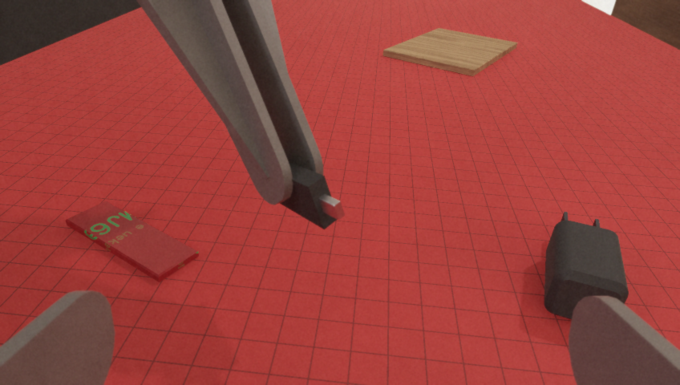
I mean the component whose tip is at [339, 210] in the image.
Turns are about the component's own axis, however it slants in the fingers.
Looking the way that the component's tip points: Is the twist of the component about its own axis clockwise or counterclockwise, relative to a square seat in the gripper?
Clockwise
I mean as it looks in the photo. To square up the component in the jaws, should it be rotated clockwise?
Yes
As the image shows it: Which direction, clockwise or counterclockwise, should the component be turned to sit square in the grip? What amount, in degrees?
16° clockwise
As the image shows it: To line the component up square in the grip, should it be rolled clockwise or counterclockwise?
Clockwise
